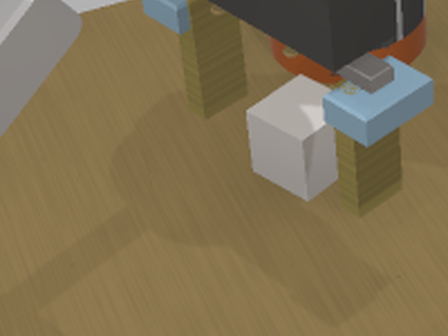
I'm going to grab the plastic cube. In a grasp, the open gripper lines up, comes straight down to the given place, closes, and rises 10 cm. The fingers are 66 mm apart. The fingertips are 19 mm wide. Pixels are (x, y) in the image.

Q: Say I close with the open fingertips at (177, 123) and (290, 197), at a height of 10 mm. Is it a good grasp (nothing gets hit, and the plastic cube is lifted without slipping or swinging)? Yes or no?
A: No
